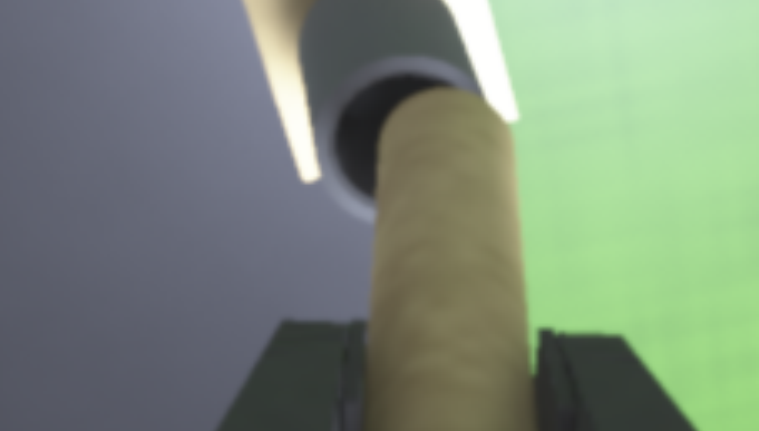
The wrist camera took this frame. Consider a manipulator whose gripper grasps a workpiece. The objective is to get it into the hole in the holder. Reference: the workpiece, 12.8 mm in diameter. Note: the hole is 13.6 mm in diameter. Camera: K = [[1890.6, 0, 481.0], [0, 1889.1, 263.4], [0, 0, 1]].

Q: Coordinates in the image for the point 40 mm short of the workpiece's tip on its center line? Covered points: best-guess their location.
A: (449, 378)

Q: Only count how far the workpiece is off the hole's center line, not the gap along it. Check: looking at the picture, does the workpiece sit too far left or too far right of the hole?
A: Too far right

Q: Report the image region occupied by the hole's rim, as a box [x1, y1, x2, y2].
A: [334, 76, 476, 208]

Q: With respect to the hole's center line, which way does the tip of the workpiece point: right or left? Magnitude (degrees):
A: Right, 7°

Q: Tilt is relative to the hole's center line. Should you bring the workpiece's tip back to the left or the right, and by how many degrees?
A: The left, 7°

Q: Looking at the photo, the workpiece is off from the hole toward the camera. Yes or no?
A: No

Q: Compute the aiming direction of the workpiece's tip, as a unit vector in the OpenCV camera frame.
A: [-0.02, -0.49, 0.87]

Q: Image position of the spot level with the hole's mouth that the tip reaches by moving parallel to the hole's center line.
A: (446, 146)

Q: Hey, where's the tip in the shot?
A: (447, 150)

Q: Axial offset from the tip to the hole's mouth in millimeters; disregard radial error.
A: 1.0 mm

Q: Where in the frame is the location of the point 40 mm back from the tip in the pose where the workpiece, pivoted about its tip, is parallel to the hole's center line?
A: (515, 363)

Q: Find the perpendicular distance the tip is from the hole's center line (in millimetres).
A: 3.9 mm
